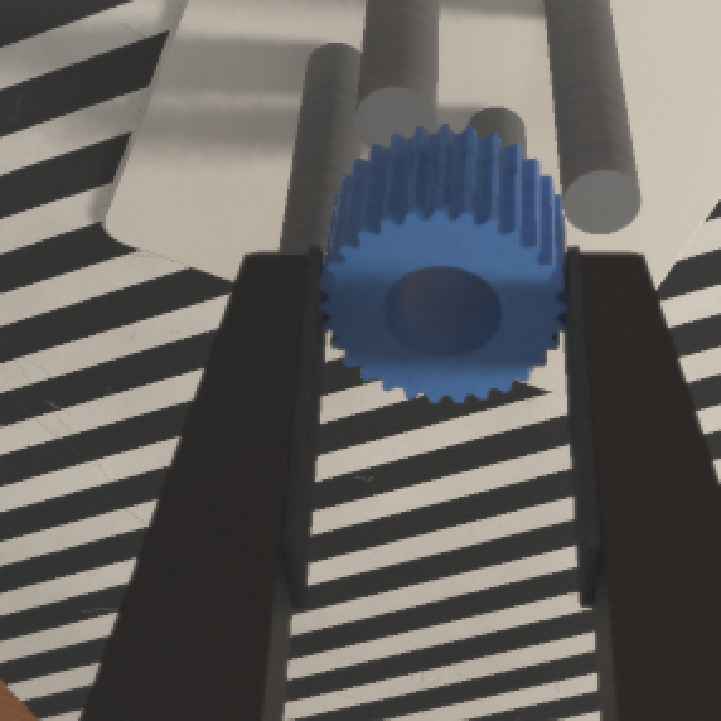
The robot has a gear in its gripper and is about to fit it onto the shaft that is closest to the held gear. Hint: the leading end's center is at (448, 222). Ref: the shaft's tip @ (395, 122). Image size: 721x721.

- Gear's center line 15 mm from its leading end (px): (443, 303)
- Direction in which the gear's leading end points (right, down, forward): [0.04, -0.65, 0.76]
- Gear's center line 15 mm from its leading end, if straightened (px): (448, 303)
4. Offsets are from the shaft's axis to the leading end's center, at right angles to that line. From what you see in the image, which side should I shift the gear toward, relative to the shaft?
The left
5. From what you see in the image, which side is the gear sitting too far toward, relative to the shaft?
The right
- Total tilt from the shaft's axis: 2°
